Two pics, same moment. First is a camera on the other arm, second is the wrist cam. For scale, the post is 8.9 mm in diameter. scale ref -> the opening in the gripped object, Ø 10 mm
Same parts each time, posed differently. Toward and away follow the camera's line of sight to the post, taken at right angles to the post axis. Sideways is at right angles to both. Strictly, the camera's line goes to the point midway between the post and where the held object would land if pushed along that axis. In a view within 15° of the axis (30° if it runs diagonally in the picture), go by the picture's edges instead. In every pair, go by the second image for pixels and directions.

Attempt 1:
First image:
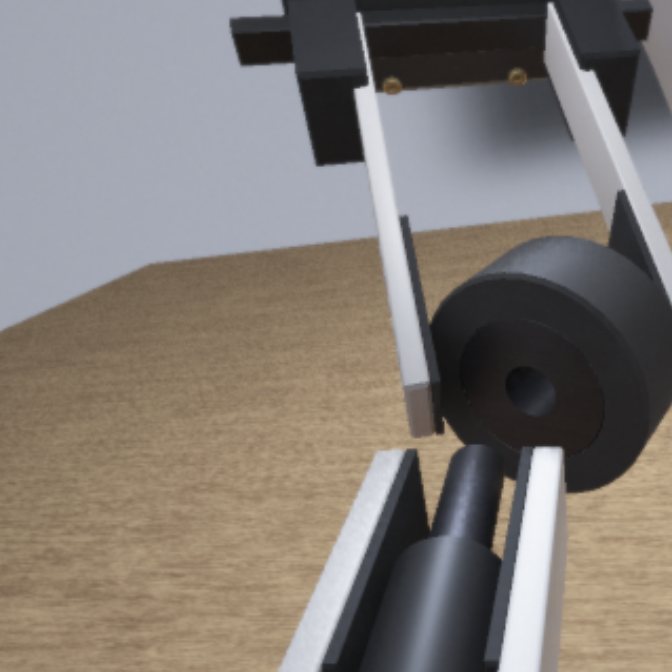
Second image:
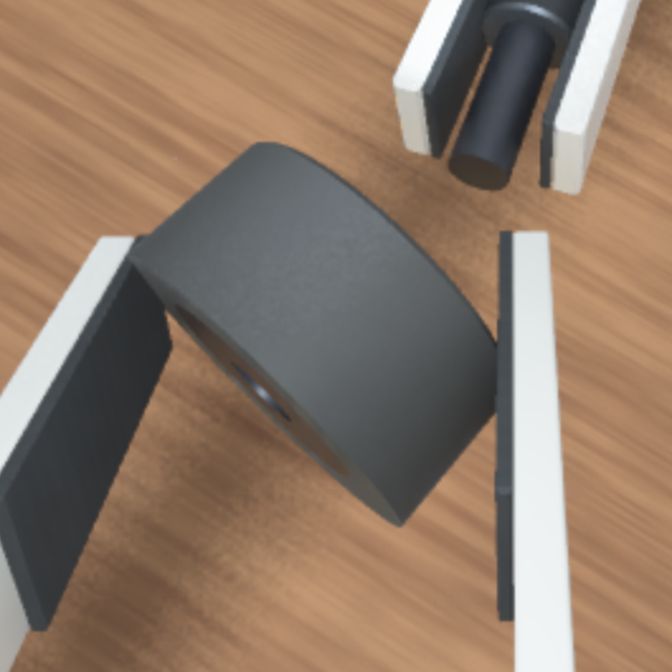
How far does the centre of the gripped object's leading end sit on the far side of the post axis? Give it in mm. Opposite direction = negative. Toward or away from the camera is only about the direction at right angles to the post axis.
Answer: -0.8

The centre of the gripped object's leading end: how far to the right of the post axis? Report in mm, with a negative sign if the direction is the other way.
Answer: -7.3
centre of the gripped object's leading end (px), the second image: (379, 271)
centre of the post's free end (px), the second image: (477, 173)
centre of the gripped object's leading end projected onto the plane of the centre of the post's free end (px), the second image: (428, 150)
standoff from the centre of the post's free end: 18.4 mm

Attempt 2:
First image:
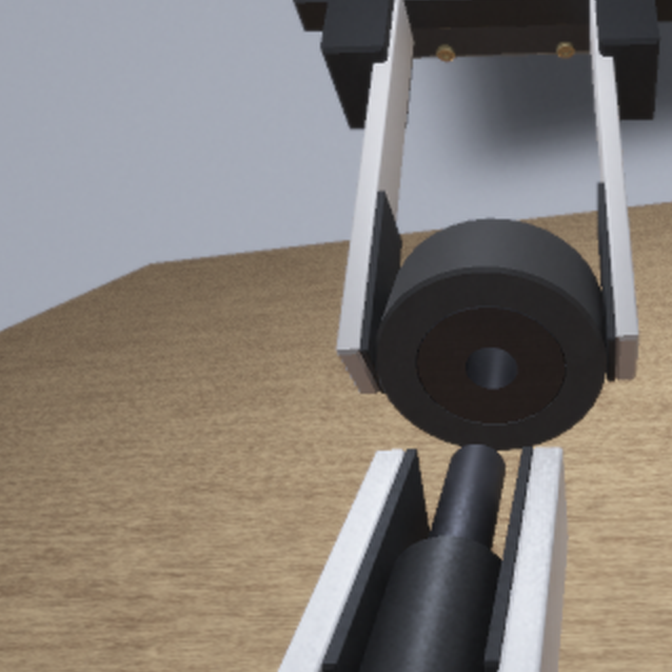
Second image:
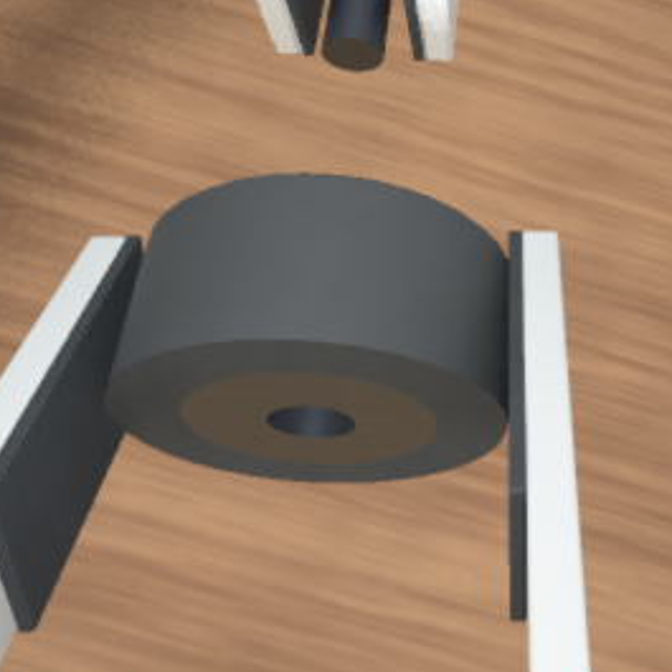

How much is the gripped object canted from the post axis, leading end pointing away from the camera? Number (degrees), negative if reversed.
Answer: 8

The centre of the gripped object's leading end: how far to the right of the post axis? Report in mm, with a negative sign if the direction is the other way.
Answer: 1.7
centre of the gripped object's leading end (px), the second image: (334, 267)
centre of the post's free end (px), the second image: (352, 55)
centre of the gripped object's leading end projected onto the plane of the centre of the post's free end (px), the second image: (364, 56)
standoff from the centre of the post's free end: 31.6 mm

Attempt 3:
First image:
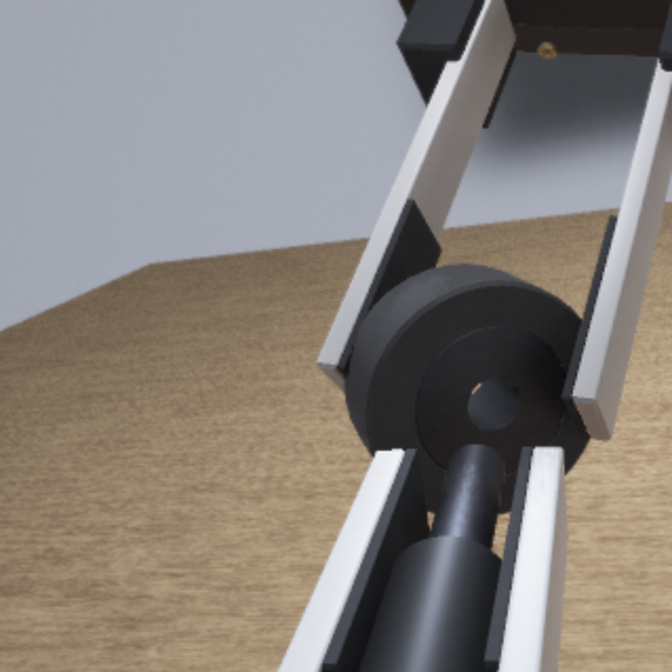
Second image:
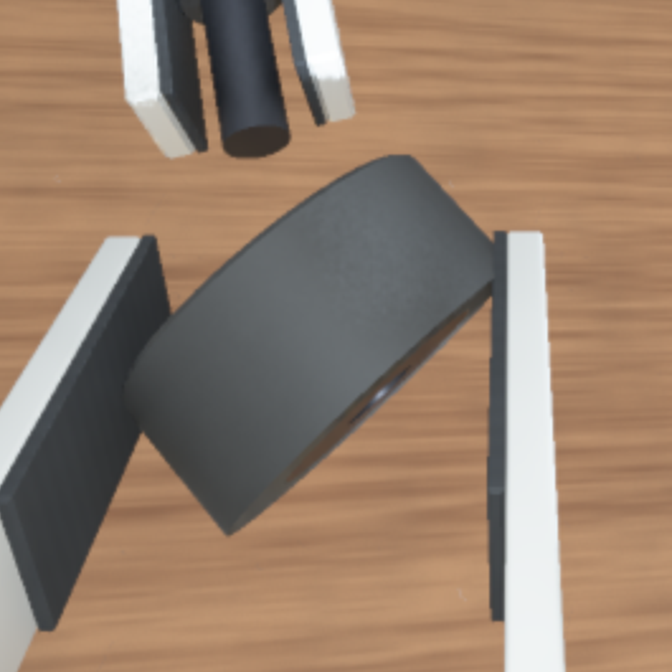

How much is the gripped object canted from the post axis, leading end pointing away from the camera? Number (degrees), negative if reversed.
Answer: -8

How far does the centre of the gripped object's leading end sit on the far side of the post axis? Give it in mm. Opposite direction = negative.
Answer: 0.2

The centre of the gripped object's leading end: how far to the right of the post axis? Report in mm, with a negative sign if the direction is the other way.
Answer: -0.3
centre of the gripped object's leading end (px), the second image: (276, 275)
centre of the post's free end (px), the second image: (257, 142)
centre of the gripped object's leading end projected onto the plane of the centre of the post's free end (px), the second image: (254, 143)
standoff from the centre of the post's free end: 18.9 mm

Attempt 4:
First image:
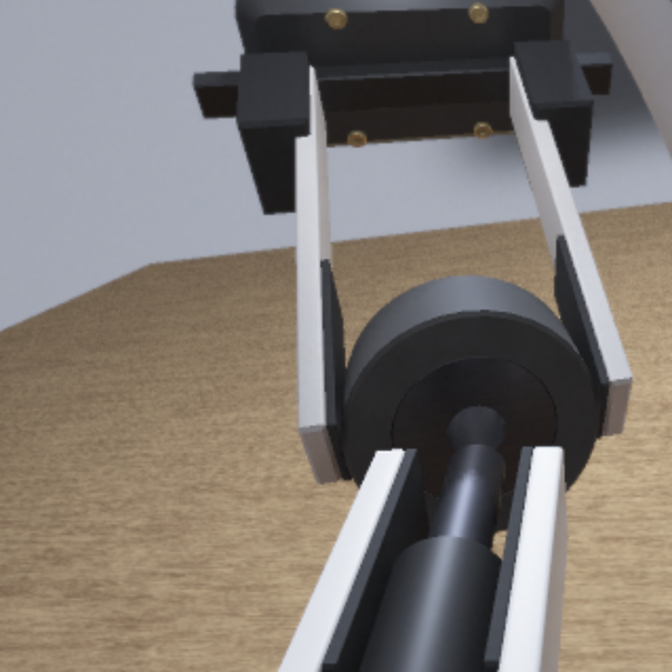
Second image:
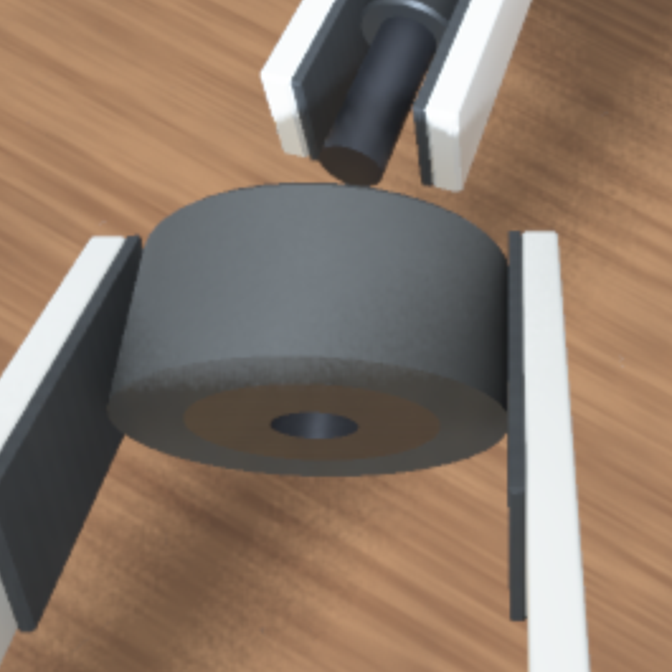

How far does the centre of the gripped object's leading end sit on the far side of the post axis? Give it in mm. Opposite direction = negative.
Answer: 1.5

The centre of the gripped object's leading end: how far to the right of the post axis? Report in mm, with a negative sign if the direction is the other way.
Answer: 3.0
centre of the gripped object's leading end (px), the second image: (332, 267)
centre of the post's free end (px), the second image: (350, 167)
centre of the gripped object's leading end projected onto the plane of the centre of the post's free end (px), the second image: (368, 180)
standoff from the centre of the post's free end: 13.6 mm
